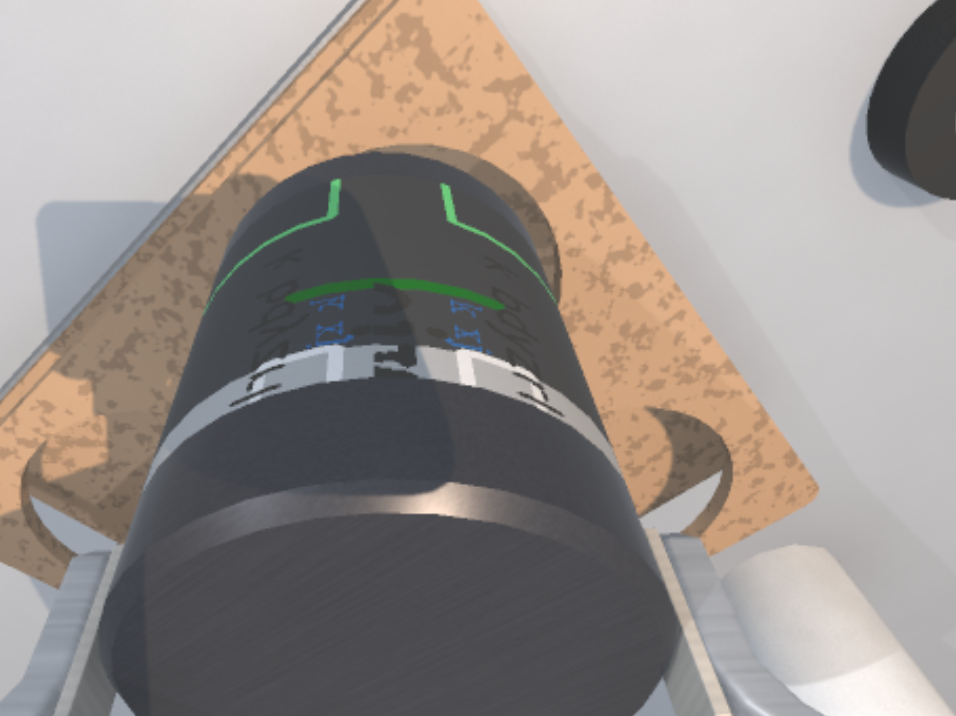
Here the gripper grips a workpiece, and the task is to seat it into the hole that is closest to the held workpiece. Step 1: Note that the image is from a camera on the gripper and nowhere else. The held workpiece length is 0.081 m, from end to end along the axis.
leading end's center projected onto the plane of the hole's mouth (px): (376, 282)
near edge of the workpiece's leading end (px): (350, 162)
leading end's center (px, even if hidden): (380, 310)
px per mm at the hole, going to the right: 4.5

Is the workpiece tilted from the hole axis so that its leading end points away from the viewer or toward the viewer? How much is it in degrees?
toward, 2°

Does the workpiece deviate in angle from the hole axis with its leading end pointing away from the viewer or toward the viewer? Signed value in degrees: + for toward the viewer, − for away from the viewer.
2
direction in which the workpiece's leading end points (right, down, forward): [-0.01, -0.66, 0.75]

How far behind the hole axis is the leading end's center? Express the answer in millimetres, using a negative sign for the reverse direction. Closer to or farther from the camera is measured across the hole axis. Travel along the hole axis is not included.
-7.5

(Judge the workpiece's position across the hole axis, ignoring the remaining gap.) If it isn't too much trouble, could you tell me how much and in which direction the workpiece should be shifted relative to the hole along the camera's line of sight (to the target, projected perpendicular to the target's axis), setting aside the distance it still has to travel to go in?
7.5 mm away from the camera
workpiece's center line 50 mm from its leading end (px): (383, 490)
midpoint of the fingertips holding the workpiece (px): (384, 558)
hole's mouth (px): (405, 307)
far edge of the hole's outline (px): (425, 427)

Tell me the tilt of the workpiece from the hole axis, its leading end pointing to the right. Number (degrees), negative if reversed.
4

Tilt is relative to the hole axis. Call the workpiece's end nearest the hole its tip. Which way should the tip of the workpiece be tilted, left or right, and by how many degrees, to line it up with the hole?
Left, 4 degrees

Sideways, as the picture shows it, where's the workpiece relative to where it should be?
Too far left

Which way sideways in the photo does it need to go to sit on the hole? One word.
right
